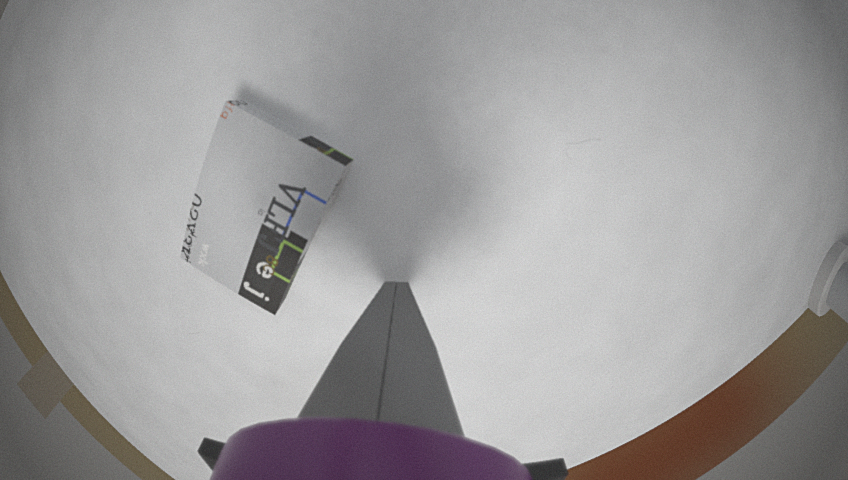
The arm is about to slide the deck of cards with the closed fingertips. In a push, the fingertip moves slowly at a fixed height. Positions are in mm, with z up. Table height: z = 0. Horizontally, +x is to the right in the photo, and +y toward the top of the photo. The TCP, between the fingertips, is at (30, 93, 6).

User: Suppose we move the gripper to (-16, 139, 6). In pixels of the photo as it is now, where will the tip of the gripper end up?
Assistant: (292, 200)

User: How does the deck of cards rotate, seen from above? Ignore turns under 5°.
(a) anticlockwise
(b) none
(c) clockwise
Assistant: a

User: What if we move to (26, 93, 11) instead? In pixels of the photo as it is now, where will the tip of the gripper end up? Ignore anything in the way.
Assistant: (386, 296)
